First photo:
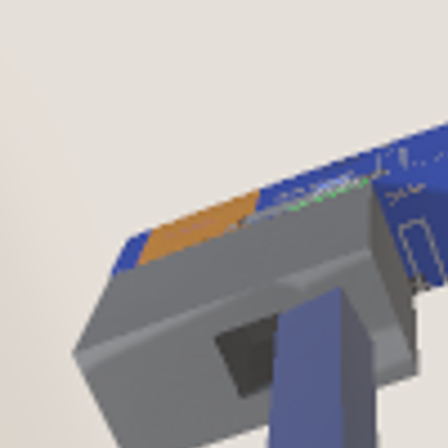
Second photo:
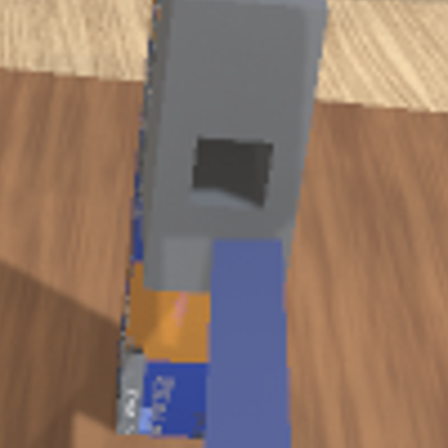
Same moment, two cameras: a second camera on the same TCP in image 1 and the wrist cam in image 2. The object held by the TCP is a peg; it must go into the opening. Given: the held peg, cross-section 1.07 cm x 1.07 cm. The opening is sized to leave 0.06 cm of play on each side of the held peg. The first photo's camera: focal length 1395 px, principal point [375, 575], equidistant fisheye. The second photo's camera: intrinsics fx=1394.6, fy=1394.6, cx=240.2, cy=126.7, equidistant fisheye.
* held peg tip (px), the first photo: [325, 327]
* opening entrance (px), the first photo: [261, 356]
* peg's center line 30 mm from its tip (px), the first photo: [324, 428]
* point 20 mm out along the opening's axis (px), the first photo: [250, 410]
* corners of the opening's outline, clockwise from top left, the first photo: [212, 336], [281, 311], [309, 376], [241, 399]
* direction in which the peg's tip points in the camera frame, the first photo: [-0.02, -0.60, 0.80]
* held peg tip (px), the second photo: [247, 268]
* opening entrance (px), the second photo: [231, 173]
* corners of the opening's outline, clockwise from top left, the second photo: [197, 137], [273, 142], [263, 209], [189, 204]
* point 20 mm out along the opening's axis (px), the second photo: [239, 240]
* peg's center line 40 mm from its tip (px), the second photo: [247, 428]
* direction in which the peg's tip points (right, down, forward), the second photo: [0.00, -0.44, 0.90]
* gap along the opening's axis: 7.0 mm
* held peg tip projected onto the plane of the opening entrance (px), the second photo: [244, 244]
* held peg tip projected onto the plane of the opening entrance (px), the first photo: [327, 310]
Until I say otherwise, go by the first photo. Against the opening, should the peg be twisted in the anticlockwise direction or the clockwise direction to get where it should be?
clockwise
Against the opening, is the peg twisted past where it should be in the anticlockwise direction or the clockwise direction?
anticlockwise
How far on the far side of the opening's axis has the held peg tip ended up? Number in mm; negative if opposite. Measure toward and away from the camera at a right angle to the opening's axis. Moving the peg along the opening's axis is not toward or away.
-9.4
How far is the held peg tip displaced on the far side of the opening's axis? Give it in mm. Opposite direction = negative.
-9.4
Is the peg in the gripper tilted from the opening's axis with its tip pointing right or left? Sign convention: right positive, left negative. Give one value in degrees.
-2
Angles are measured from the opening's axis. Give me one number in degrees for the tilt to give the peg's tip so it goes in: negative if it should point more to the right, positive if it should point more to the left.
-2°
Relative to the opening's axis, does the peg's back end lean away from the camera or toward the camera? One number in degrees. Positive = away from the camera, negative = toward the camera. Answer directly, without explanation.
4
